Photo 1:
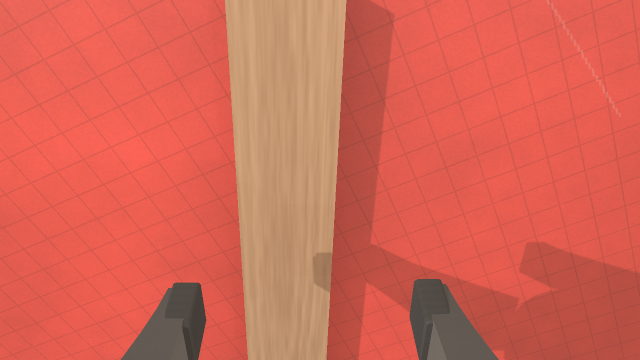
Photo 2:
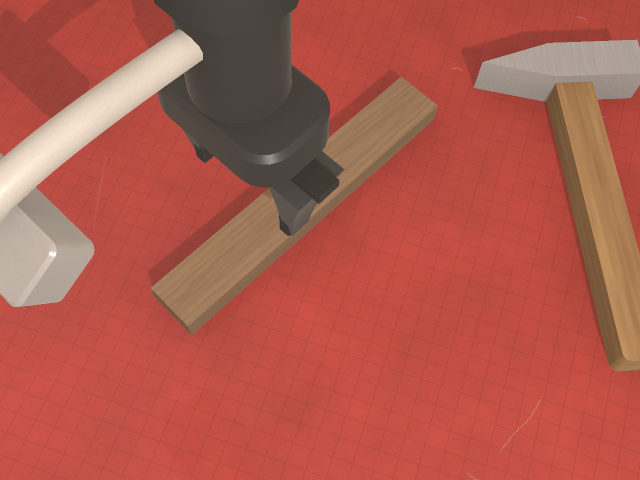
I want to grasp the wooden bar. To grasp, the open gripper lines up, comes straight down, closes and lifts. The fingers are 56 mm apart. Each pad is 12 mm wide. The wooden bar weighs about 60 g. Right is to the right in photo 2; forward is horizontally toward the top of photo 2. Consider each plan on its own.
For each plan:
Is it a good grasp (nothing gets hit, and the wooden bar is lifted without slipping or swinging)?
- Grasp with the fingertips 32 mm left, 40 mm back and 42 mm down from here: Yes
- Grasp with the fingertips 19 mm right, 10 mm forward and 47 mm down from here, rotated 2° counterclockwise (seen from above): Yes
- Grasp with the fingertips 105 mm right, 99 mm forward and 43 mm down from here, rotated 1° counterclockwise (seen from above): No
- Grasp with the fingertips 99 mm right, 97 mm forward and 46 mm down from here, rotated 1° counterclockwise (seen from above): Yes
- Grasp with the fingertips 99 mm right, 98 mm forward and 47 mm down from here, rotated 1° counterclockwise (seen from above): Yes
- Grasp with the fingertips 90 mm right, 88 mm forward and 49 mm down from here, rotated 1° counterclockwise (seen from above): Yes
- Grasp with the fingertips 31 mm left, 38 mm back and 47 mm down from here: Yes
